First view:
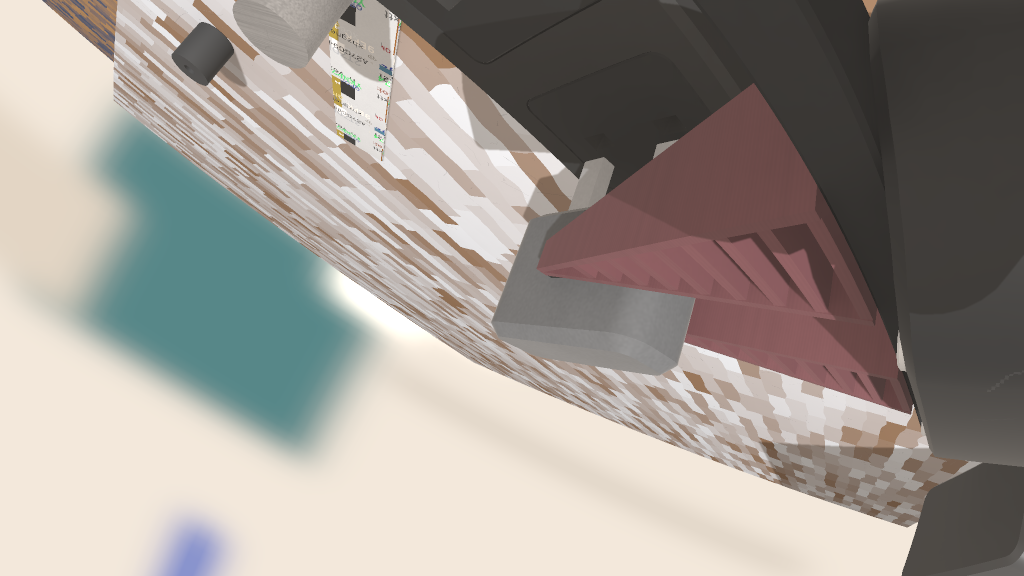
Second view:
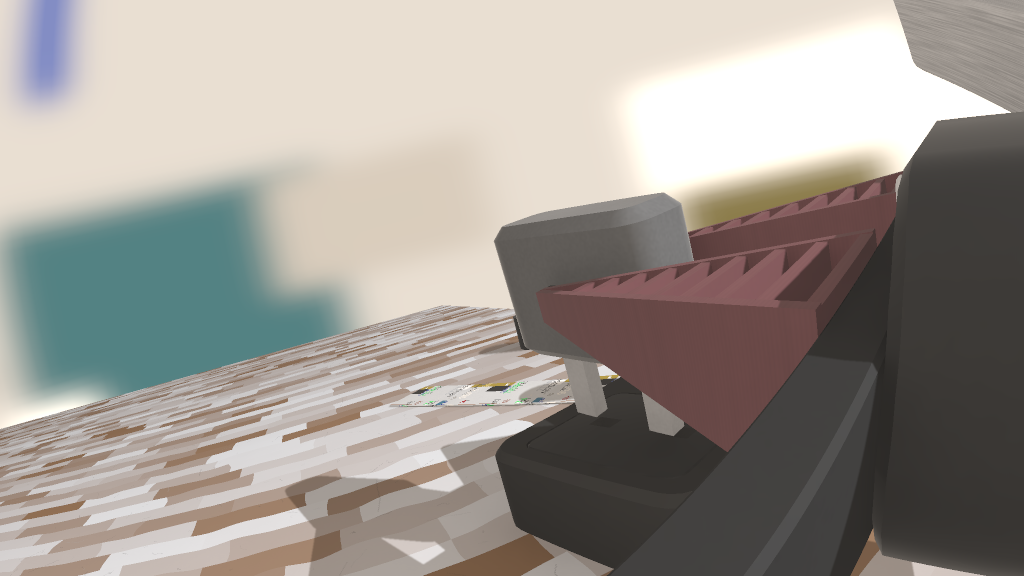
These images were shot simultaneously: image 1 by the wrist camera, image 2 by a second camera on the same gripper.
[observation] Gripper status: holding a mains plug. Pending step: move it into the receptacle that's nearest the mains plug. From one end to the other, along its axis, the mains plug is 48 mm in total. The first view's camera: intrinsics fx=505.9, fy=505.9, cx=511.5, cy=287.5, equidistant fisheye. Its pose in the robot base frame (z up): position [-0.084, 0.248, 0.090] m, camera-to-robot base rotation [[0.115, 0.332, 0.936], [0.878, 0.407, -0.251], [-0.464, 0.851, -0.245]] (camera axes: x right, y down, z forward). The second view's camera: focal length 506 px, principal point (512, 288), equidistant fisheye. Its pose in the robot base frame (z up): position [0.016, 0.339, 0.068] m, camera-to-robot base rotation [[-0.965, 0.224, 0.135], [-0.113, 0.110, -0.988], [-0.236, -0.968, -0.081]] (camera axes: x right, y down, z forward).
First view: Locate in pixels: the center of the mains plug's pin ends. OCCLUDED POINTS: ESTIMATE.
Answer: (635, 154)
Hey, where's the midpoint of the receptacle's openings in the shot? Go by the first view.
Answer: (632, 134)
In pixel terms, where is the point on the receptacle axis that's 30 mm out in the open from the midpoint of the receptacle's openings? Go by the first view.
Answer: (577, 242)
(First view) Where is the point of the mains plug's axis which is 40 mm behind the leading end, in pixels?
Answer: (584, 318)
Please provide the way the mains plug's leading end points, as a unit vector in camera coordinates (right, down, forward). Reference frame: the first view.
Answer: [0.34, -0.91, 0.25]
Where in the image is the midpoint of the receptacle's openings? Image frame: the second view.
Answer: (640, 427)
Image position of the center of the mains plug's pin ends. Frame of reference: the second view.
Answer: (627, 420)
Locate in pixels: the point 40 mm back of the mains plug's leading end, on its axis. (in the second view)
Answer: (586, 248)
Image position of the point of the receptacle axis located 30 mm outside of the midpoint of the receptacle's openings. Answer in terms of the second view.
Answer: (615, 300)
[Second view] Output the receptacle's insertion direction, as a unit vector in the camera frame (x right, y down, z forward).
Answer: [0.24, 0.97, 0.08]
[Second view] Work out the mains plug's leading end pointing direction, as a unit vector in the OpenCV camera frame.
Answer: [0.28, 0.94, 0.21]
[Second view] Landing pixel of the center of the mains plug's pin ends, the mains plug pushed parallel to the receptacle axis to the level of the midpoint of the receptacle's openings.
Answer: (630, 433)
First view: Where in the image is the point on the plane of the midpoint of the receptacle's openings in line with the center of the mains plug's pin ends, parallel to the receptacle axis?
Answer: (639, 144)
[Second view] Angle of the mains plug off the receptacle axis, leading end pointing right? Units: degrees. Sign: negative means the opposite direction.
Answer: 1
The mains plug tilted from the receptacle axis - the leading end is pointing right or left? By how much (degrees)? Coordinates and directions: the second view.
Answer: Right, 1 degree
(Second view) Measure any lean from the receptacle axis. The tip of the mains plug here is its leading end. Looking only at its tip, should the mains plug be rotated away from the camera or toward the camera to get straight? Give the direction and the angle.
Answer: Toward the camera, 8°
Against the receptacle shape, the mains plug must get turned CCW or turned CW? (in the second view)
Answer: CCW
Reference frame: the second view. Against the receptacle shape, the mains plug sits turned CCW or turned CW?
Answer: CW
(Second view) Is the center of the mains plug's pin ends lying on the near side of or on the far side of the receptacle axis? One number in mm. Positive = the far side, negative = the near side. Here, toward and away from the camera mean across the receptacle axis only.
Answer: -2.3
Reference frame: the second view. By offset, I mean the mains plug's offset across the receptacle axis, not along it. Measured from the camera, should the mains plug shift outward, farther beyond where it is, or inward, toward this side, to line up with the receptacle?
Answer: Outward
